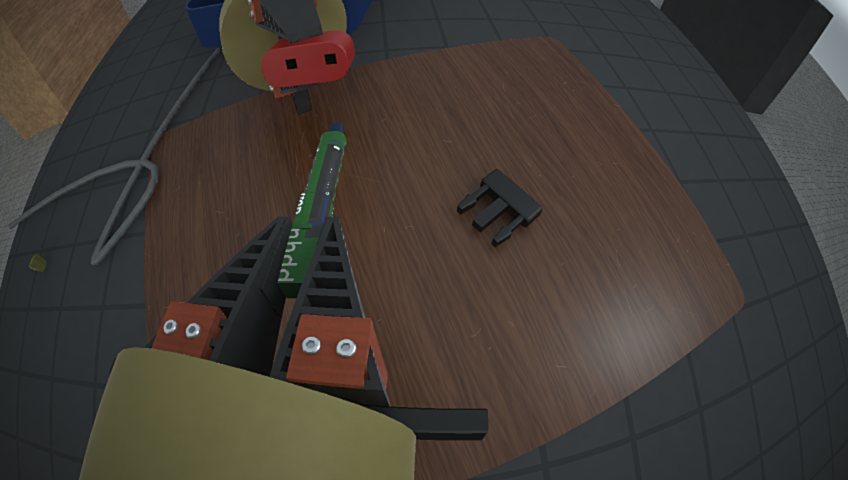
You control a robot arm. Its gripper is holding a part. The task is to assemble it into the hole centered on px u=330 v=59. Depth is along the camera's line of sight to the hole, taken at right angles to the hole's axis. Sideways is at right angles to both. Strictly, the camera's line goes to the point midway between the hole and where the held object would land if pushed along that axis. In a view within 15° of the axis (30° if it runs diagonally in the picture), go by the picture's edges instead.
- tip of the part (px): [337, 126]
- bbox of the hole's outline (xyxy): [324, 53, 337, 64]
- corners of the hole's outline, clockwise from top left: [324, 54], [335, 53], [337, 63], [325, 64]
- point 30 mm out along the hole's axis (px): [313, 88]
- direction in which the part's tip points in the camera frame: [-0.03, -0.77, 0.64]
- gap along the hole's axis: 0.3 mm
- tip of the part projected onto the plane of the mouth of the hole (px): [337, 126]
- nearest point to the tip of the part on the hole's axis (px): [330, 59]

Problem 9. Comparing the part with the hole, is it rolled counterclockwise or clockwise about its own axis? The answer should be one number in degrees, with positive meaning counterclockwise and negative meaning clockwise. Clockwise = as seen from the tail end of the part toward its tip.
-1

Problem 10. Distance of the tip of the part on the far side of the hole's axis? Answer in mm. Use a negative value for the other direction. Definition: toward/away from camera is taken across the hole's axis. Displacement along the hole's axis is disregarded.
31.0

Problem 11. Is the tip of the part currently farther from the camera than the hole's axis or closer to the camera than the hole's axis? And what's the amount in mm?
farther, 31.0 mm

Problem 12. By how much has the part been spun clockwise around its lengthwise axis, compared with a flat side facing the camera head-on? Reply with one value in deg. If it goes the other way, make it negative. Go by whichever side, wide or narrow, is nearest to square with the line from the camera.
-23
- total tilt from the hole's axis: 2 degrees
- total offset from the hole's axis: 34.8 mm
